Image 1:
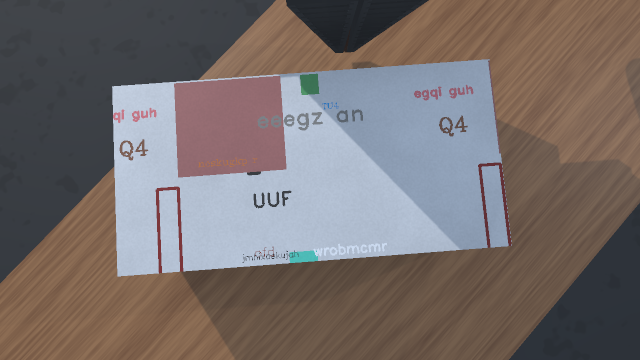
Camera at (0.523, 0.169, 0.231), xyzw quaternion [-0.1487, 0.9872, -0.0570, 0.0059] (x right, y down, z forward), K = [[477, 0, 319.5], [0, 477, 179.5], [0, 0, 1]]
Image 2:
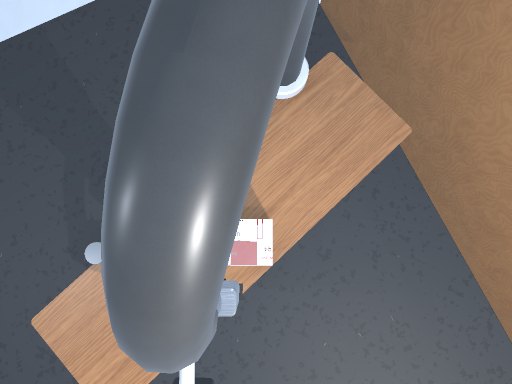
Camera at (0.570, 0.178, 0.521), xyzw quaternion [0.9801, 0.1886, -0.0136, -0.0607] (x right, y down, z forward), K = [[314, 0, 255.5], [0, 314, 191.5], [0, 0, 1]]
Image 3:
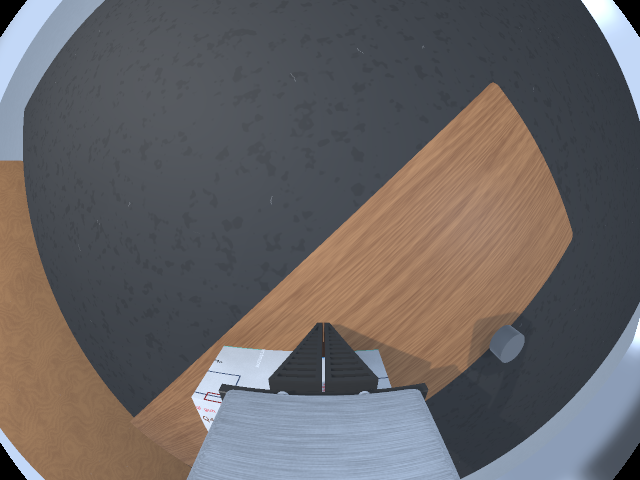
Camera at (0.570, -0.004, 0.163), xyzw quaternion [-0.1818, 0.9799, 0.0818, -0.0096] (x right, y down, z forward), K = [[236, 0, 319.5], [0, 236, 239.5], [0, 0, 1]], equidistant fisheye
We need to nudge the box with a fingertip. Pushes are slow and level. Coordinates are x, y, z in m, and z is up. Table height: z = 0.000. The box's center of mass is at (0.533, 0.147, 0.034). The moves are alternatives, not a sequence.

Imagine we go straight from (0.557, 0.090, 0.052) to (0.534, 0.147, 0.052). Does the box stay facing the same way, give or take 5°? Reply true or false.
true

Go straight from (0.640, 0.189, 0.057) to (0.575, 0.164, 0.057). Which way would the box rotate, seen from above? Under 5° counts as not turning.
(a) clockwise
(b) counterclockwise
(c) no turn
c

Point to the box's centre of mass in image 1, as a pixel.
(310, 176)

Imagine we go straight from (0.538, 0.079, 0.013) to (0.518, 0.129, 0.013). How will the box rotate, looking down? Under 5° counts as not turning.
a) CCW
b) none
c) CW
c

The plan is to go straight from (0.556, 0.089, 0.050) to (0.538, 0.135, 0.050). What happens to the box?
It slides along with almost no turn.

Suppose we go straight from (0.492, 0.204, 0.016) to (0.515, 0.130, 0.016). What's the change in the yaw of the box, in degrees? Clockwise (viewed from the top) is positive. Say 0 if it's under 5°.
-18

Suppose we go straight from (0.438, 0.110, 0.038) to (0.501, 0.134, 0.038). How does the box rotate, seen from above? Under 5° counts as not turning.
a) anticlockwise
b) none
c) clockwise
b

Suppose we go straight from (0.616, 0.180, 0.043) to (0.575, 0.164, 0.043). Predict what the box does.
It slides along with almost no turn.

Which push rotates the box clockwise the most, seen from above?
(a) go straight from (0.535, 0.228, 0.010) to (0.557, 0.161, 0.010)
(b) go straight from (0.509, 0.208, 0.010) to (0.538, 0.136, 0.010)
(a)
